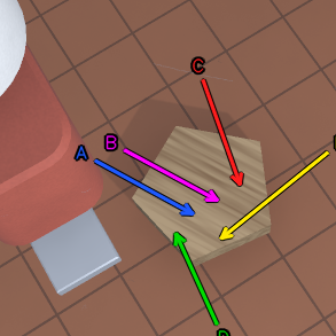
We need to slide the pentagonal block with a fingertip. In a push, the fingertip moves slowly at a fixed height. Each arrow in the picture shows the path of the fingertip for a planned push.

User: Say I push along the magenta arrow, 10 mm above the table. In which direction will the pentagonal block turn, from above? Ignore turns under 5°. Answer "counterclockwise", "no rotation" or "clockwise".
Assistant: no rotation
